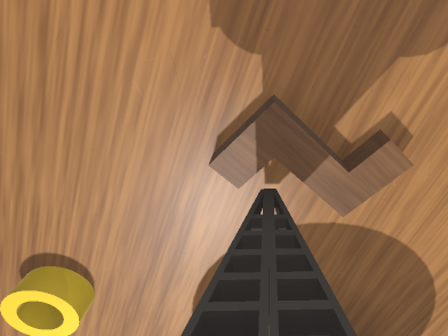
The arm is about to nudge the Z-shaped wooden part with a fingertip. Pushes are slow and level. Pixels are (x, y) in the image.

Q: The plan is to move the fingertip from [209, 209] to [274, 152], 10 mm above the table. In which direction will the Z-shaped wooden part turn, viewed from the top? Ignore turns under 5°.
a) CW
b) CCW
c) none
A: a
